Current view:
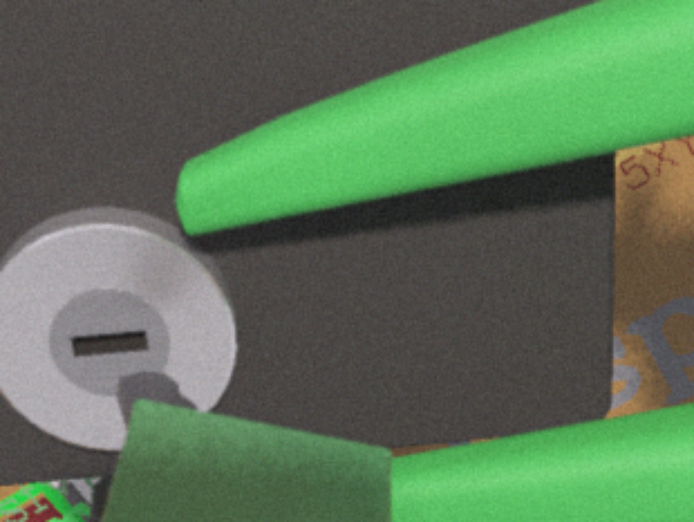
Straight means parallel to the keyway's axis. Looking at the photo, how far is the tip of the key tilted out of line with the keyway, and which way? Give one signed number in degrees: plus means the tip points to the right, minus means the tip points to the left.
-9°
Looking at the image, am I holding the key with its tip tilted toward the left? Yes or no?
Yes
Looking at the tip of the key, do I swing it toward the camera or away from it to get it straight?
Toward
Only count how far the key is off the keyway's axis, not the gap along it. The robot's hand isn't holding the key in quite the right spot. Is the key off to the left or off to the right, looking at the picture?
It's off to the right.
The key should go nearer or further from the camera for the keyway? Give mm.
Further, 1.6 mm.
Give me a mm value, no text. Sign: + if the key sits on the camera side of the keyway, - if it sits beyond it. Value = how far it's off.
1.6
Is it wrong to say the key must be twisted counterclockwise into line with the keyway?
No
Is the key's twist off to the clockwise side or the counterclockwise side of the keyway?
clockwise
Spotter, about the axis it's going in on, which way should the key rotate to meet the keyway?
Counterclockwise
